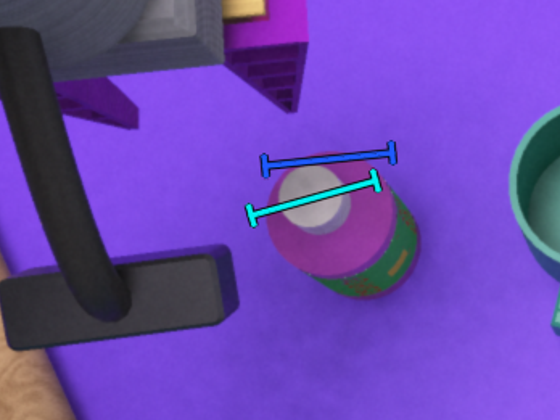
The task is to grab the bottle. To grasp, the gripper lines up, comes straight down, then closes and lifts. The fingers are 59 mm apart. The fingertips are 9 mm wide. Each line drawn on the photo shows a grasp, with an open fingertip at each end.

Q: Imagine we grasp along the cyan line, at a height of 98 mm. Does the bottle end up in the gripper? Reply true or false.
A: true
